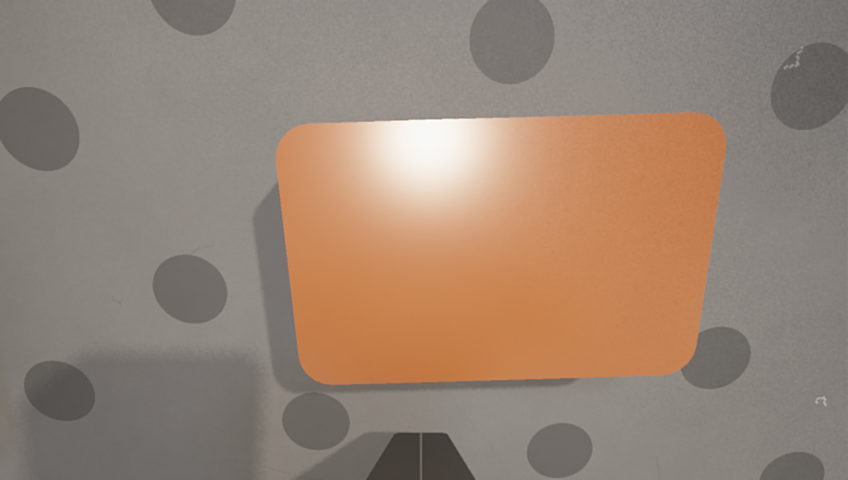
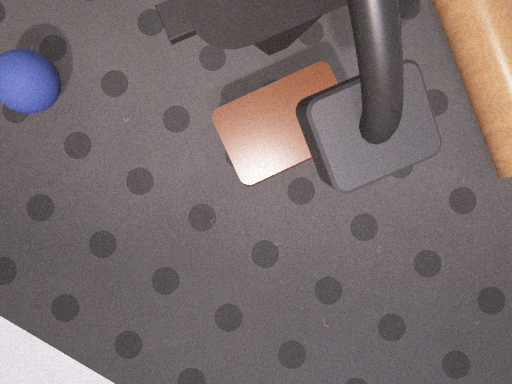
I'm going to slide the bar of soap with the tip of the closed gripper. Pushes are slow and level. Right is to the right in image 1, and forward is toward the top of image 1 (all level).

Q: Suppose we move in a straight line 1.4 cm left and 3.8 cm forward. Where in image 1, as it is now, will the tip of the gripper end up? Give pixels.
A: (359, 295)

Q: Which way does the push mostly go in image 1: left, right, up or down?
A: up

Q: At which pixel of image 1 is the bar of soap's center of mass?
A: (489, 243)

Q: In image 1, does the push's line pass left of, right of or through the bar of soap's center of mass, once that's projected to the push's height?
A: Left of it

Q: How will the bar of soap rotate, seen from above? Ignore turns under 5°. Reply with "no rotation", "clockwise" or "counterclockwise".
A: clockwise
